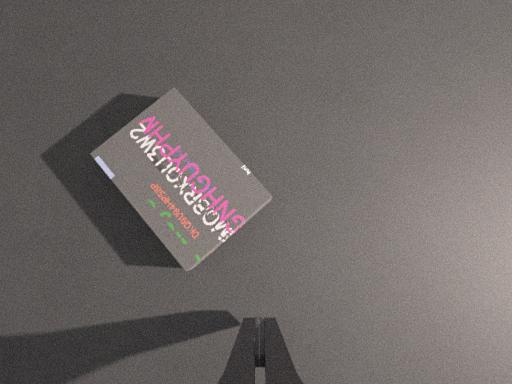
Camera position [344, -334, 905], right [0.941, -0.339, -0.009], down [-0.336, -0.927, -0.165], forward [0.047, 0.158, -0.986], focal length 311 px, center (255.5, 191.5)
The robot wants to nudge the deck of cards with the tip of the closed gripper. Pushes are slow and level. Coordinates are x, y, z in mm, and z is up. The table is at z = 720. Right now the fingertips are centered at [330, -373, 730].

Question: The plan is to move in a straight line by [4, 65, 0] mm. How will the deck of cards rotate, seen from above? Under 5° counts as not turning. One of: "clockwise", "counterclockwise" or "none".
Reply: counterclockwise
